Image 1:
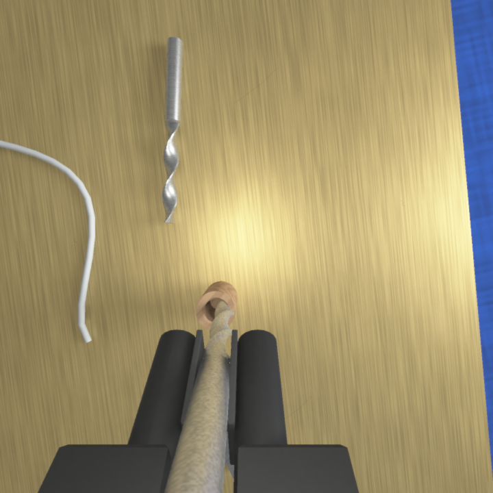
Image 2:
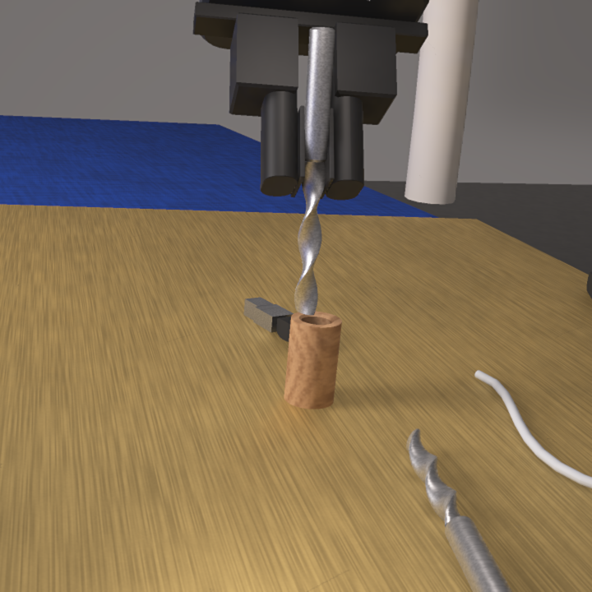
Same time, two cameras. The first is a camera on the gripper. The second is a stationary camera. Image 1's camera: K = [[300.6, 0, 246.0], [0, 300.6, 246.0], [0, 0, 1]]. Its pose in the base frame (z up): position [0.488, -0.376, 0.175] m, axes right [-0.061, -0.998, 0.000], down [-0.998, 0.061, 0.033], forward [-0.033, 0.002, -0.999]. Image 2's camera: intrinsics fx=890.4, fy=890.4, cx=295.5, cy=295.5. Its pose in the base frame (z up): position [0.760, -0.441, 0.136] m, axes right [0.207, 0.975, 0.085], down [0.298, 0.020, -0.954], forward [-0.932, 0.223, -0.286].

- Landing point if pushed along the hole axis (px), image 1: x=225, y=307
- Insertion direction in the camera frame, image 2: [-0.09, 0.95, 0.29]
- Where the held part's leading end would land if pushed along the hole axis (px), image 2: x=304, y=320
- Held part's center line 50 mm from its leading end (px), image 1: x=216, y=357
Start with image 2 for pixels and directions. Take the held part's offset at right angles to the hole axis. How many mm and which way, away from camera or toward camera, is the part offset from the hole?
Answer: 2.6 mm toward the camera.
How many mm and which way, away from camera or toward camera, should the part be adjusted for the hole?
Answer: 2.6 mm away from the camera.
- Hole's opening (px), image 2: x=316, y=319
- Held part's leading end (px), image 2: x=305, y=312
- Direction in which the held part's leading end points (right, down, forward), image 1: [-0.02, -0.09, 1.00]
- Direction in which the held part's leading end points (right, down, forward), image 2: [-0.06, 0.97, 0.24]
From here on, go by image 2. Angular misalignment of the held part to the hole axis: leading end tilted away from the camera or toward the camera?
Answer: Toward
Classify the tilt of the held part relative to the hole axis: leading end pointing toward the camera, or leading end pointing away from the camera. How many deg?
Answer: Toward, 3°
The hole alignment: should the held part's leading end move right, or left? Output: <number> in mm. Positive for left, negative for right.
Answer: -4.5
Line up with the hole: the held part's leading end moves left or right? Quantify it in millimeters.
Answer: Right, 4.5 mm
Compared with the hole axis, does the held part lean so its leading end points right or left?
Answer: Right
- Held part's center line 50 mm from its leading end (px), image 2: x=313, y=177
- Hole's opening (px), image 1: x=215, y=311
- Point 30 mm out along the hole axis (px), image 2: x=324, y=241
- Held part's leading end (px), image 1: x=225, y=308
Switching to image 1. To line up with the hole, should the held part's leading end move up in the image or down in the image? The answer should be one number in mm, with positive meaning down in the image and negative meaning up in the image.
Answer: 1.7
